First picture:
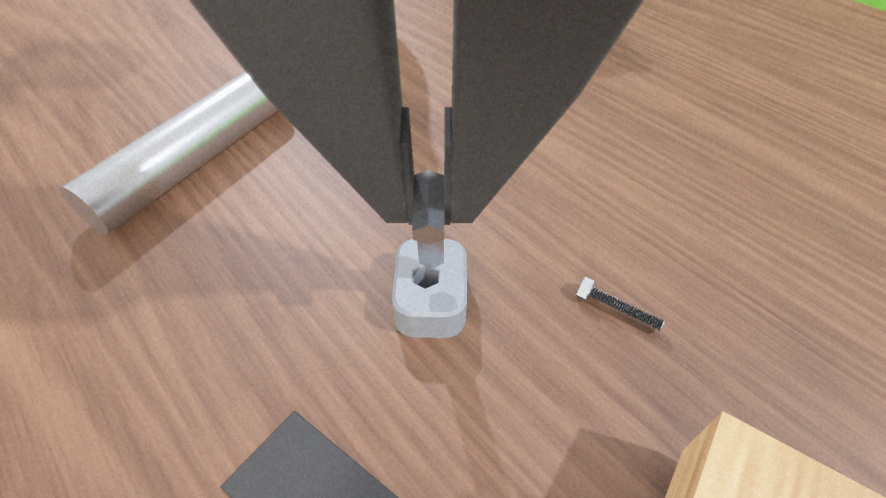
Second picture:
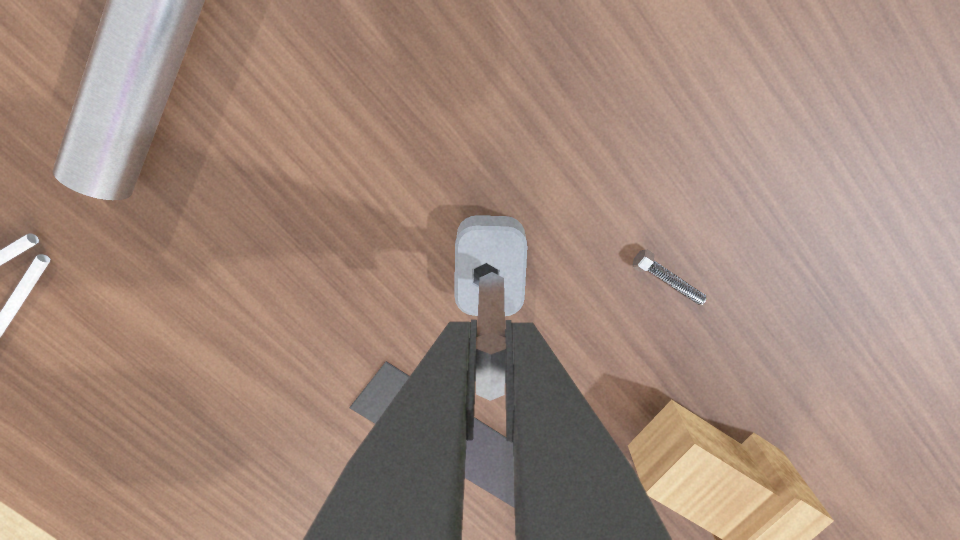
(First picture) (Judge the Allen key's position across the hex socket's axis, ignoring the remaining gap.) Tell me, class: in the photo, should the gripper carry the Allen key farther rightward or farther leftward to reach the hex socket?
It should carry it farther leftward.
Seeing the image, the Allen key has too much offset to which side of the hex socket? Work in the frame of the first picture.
The right
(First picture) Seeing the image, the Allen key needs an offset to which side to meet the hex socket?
The left
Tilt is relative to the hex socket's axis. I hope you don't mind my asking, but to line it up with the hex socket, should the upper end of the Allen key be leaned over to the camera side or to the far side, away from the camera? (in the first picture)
Far side
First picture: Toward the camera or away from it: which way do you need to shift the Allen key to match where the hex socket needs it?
Toward
